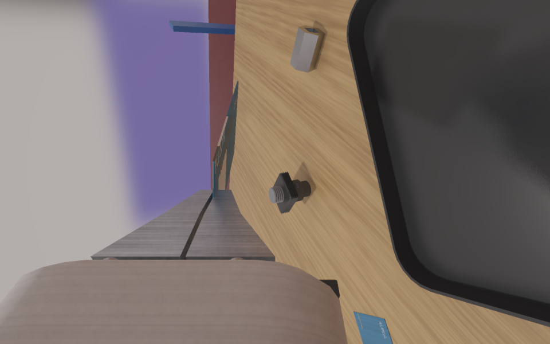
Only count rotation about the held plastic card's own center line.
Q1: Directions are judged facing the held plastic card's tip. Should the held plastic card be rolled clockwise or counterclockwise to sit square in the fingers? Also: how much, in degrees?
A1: 8° clockwise
